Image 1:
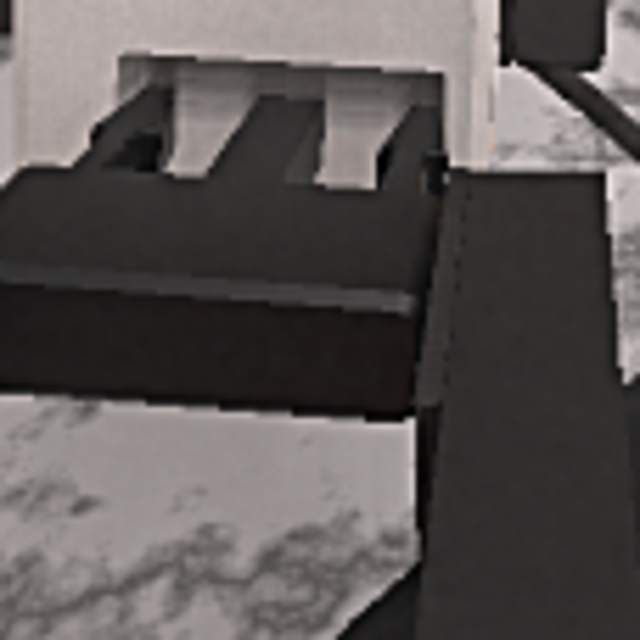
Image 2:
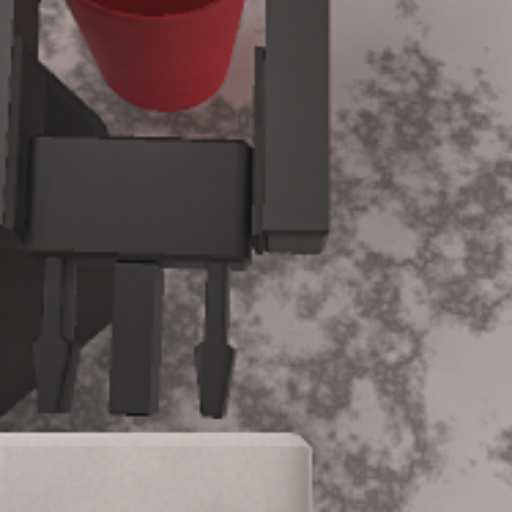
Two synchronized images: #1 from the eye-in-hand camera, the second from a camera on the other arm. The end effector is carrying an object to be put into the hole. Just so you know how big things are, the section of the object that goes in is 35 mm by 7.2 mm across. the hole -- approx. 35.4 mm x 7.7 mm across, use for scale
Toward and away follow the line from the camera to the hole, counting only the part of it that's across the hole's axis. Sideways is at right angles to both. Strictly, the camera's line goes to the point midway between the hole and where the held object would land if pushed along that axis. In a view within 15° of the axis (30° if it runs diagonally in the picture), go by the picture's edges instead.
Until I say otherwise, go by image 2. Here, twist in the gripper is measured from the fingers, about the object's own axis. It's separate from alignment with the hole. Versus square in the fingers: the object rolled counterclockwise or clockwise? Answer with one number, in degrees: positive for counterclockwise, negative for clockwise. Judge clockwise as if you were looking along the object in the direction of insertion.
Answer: -4

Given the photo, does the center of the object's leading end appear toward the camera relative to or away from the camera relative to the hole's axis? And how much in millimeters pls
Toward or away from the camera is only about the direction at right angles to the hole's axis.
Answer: Away, 2 mm

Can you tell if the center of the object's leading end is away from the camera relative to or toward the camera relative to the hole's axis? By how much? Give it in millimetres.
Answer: Away, 2 mm

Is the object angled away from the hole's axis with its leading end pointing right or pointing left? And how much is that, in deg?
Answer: 0°

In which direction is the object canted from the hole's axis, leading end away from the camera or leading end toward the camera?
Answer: Away

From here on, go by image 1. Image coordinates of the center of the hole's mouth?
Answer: [281, 95]

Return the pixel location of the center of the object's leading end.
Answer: [292, 128]

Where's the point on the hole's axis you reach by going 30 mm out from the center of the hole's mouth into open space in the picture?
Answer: [221, 231]

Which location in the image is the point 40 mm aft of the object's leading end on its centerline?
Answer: [192, 297]

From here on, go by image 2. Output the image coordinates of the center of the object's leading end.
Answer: [134, 415]

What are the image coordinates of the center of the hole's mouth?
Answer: [141, 435]

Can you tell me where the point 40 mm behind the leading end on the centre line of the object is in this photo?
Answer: [143, 189]

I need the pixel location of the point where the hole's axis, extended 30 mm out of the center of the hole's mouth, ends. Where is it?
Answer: [146, 266]

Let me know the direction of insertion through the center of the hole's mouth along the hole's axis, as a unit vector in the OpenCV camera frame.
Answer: [0.00, 0.99, -0.13]

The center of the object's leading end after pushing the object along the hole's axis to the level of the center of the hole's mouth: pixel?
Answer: [133, 436]

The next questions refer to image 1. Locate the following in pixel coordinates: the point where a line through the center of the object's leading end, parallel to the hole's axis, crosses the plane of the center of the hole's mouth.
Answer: [298, 113]
